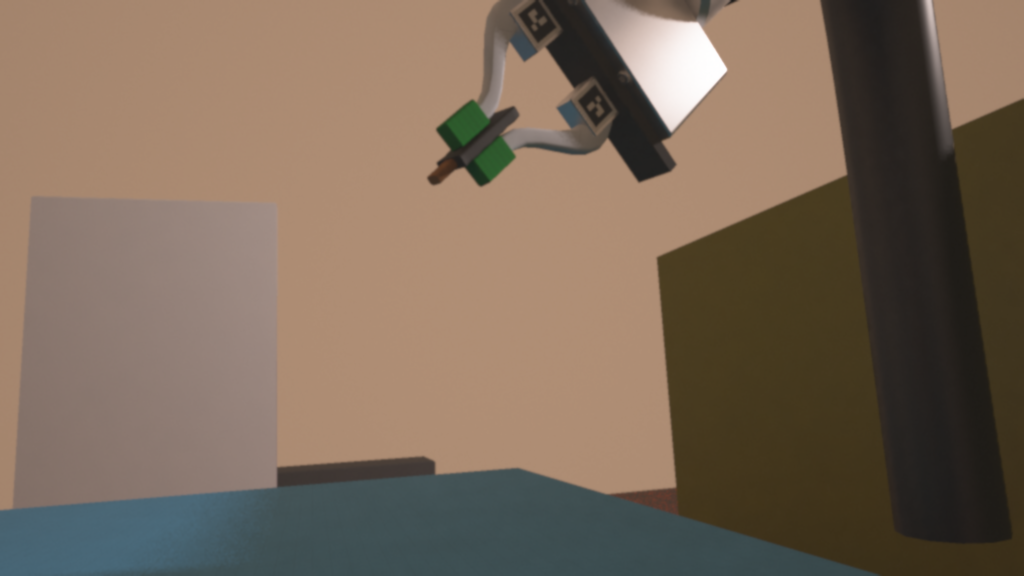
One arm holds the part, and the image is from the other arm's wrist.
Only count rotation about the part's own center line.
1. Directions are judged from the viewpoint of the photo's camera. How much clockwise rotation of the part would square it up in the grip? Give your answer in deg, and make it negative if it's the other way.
-8

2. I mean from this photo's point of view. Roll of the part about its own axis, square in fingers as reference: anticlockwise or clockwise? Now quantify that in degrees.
Clockwise, 8°
